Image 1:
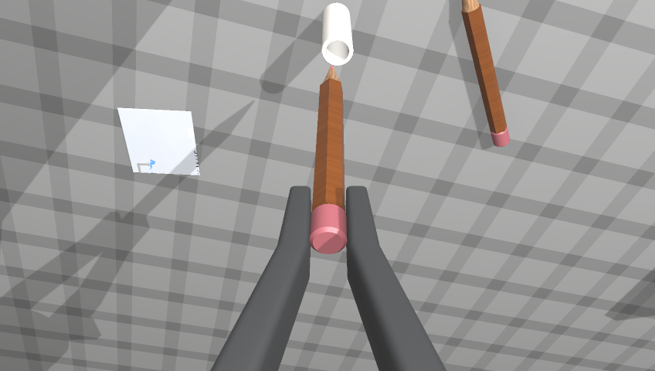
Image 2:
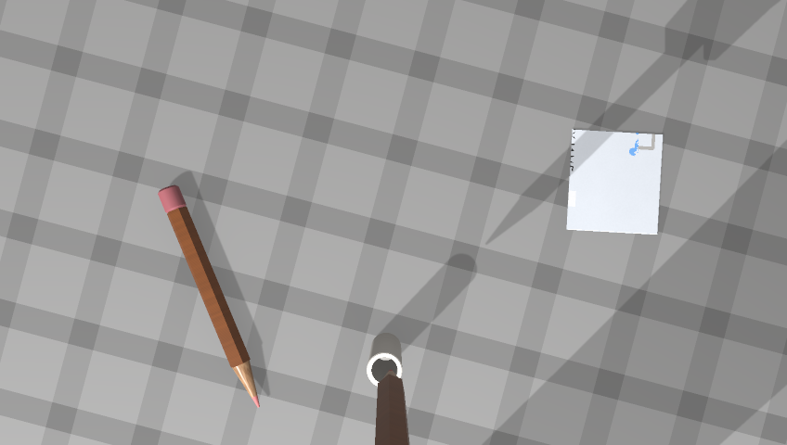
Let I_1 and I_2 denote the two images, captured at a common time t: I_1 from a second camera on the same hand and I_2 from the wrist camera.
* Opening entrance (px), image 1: [337, 51]
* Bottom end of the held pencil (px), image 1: [331, 66]
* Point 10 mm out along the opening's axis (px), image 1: [337, 60]
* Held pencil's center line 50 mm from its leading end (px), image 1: [330, 120]
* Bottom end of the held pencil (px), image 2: [390, 370]
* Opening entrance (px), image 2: [384, 370]
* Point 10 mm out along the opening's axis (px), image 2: [384, 376]
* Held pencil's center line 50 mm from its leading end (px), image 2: [391, 413]
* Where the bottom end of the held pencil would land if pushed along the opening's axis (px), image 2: [390, 364]
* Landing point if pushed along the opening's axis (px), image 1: [331, 56]
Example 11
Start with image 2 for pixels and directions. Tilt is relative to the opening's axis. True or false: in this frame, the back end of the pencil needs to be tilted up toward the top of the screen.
True
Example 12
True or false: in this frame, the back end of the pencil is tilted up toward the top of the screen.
False
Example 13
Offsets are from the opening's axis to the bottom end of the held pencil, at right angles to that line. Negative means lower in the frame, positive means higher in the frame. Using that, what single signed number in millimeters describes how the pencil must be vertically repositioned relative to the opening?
-2.5 mm
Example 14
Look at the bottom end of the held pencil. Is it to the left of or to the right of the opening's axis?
Right
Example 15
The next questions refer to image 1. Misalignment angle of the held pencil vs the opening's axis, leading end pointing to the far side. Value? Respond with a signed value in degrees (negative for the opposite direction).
2
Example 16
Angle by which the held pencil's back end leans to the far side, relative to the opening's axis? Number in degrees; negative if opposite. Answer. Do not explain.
-2
